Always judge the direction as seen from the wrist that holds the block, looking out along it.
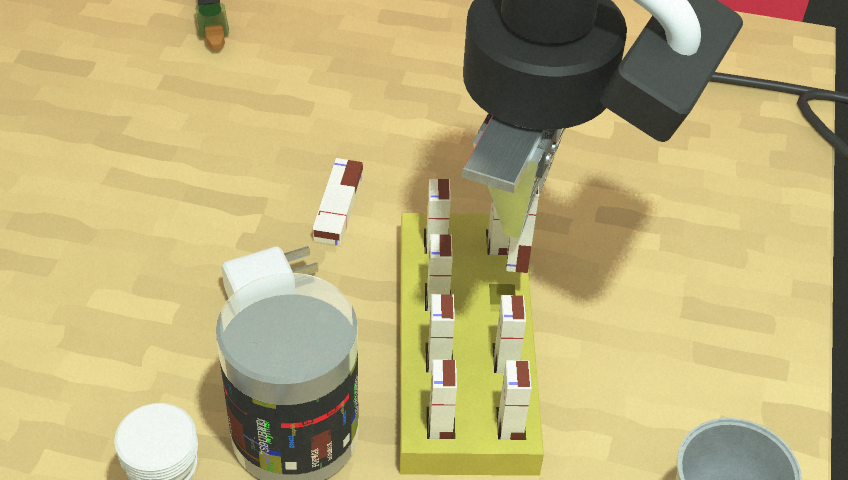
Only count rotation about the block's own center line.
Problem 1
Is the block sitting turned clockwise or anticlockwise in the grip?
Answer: anticlockwise
